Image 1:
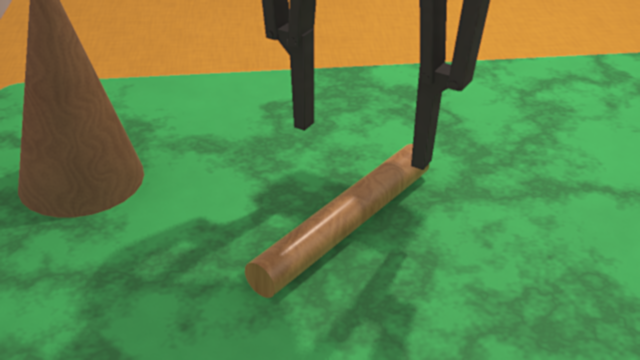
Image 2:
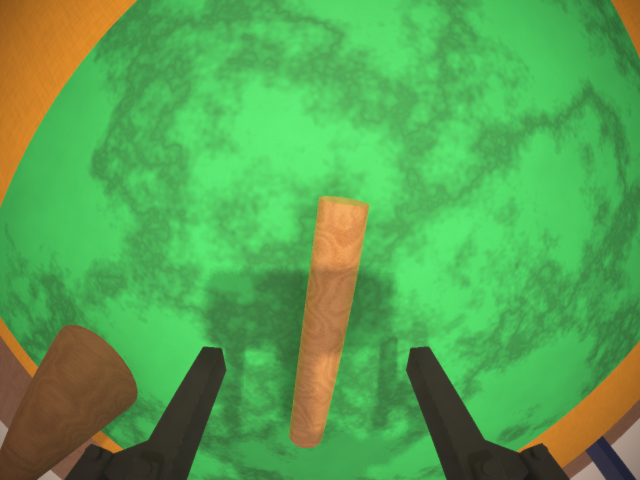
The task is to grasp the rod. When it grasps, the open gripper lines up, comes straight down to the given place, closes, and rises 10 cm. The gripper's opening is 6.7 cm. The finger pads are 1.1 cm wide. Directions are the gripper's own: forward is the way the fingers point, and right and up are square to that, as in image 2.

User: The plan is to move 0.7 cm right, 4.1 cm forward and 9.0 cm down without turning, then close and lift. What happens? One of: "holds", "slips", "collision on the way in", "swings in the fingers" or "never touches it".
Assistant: holds

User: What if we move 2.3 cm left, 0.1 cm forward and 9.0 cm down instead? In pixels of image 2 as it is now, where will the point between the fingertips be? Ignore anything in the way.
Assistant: [274, 479]

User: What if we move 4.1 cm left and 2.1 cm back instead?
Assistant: [187, 396]

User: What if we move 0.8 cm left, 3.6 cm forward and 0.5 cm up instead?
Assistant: [297, 304]

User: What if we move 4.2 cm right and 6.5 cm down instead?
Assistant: [401, 455]
